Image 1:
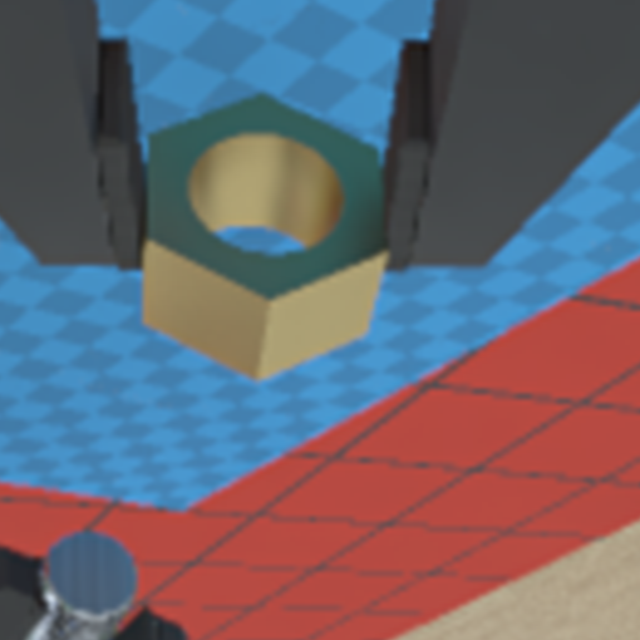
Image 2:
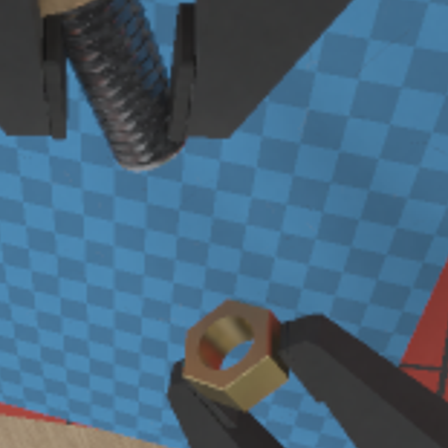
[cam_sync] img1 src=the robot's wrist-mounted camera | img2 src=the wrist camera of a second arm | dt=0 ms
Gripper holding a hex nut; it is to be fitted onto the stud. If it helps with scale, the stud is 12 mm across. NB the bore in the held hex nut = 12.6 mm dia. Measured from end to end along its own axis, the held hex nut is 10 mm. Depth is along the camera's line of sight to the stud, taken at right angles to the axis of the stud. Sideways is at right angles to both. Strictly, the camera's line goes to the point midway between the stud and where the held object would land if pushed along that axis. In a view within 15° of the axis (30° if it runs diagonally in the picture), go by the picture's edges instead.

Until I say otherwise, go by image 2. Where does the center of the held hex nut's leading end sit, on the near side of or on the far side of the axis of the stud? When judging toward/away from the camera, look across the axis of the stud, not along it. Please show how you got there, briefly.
Image 2: leading end at (225, 342), stud at (151, 145)
Image 1: leading end at (253, 280), stud at (92, 573)
Let g be the gap along the axis, d the offset away from image 2's camera, and s the offset to the right in image 2
s ≈ -1.7 mm
In image 2 it looks 41.2 mm out along the axis: 0.81 g - 0.58 d = 41.2
In image 1 it looks 29.0 mm out along the axis: 0.46 g + 0.89 d + 0.01 s = 29.0
Solving: g = 54.2 mm, d = 4.6 mm
=> far side
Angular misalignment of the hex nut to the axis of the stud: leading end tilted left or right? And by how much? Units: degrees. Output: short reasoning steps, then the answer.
Leading end at (225, 342)
10 mm back along its center line: (246, 365)
If it were straight, that would be at (237, 370)
The difference has a component of 10.2 px right
At about 4.77 px/mm, that's 10.2 / 4.77 = 2.1 mm
Its rear end leans asin(2.1 / 10) = 12° that way, so its leading end points left
=> 12 degrees left
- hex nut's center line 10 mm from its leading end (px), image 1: (266, 194)
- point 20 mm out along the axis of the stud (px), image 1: (129, 495)
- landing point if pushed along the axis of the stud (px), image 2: (134, 132)
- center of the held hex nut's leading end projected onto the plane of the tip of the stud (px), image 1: (120, 548)
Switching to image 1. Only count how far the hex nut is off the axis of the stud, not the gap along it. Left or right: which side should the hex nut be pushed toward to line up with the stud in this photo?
left
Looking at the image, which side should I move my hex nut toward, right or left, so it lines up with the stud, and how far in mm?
Left, 1.7 mm
